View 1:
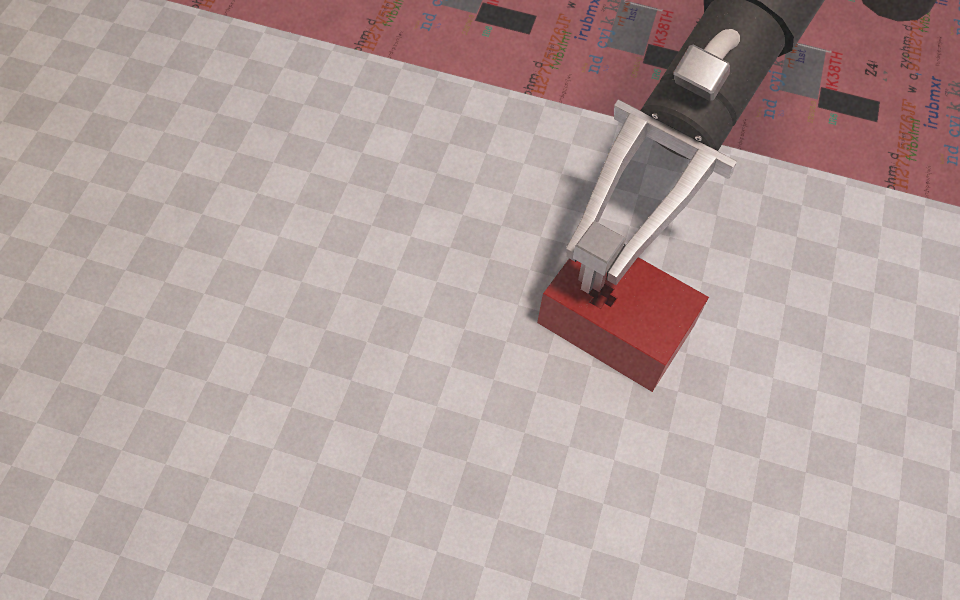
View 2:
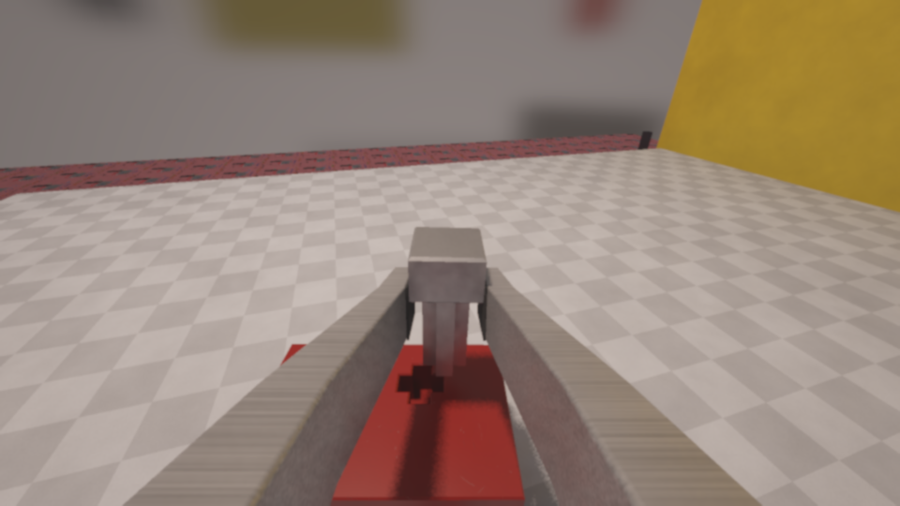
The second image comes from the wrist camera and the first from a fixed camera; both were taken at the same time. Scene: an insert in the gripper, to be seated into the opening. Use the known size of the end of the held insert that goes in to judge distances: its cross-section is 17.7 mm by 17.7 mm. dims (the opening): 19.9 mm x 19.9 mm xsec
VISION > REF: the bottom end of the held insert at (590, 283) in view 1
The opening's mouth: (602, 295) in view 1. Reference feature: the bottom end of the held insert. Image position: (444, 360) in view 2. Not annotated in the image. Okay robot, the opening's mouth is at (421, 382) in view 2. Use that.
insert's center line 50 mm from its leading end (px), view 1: (599, 246)
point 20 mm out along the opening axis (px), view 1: (606, 281)
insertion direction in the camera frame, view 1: [-0.04, 0.49, 0.87]
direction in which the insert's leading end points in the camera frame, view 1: [-0.01, 0.48, 0.88]
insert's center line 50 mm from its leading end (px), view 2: (447, 257)
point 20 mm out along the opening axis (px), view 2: (419, 349)
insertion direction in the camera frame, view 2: [-0.01, 0.87, 0.50]
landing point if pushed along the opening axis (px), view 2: (444, 378)
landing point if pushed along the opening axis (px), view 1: (588, 290)

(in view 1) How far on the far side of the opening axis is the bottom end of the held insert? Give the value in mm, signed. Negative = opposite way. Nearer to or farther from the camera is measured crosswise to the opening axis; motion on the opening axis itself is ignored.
0.6

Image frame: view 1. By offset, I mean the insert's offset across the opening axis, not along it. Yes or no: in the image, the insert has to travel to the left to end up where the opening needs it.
No

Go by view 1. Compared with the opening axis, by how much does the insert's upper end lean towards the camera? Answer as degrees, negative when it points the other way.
1

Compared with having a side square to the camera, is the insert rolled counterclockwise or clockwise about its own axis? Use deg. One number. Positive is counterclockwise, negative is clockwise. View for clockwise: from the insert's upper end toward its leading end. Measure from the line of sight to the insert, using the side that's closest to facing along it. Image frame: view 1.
-19

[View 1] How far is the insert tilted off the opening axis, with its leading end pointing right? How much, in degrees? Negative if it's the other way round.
1

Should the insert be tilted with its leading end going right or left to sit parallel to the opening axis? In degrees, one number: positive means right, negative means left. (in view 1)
-1
